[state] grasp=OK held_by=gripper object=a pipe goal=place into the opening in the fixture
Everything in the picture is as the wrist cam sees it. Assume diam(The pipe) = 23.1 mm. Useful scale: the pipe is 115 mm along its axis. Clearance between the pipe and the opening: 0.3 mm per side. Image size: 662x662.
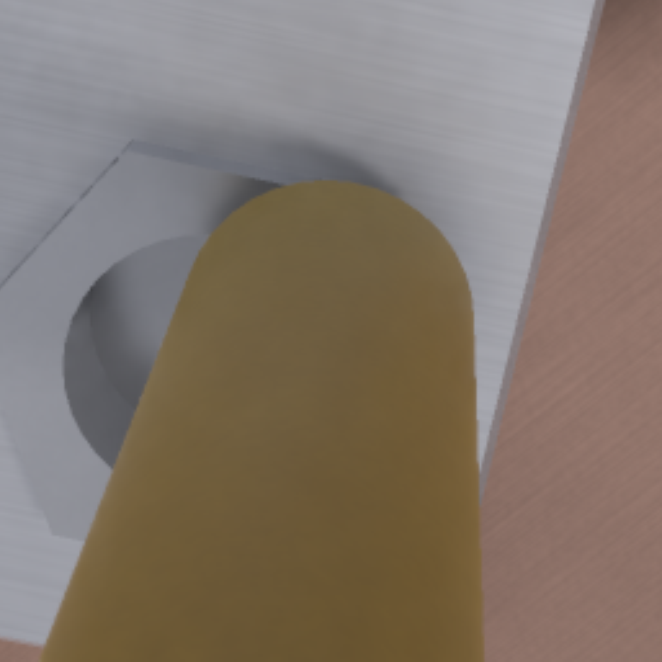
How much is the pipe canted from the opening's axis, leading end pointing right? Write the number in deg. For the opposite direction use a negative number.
0.0
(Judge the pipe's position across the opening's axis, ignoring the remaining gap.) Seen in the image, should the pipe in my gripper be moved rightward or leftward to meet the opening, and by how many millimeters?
Leftward, 8.4 mm
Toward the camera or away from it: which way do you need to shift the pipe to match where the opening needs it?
Away
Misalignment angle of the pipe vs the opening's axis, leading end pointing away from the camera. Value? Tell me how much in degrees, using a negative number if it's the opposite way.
0.1
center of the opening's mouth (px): (207, 372)
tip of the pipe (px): (328, 320)
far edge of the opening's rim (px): (175, 500)
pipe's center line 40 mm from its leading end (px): (286, 561)
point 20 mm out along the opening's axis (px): (173, 479)
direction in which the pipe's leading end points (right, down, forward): [0.00, -0.23, 0.97]
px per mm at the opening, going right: 12.2
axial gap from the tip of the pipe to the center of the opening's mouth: 4.0 mm
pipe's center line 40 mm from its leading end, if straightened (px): (286, 561)
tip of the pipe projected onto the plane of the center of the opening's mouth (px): (331, 302)
